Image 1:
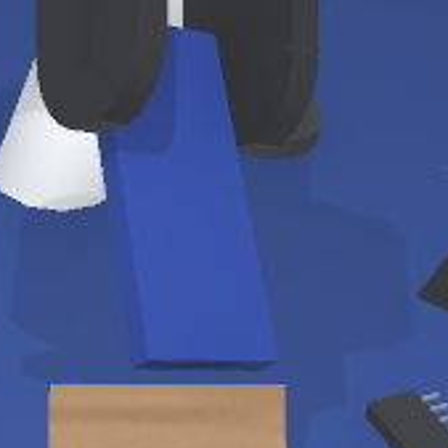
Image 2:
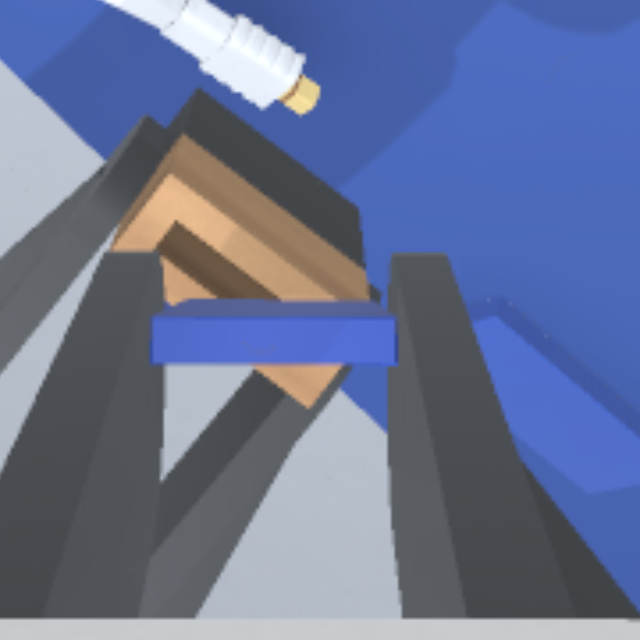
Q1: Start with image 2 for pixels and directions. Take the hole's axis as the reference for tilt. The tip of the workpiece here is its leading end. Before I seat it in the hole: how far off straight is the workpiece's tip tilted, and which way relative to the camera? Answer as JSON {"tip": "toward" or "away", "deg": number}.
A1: {"tip": "away", "deg": 16}

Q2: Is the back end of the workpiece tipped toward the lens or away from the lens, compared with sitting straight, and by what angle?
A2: Toward the lens, 16°

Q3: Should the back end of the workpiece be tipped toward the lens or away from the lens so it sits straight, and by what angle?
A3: Away from the lens, 16°

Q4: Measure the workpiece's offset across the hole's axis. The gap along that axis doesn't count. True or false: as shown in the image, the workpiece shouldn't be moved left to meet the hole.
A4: False

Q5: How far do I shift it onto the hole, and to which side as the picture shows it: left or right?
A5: 4.5 mm to the left

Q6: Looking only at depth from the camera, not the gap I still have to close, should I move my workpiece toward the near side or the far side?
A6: Toward the near side.

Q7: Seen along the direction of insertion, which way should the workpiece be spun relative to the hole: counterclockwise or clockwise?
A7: It should be spun clockwise.

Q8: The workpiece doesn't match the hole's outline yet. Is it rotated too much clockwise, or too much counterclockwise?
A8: It's rotated too much counterclockwise.
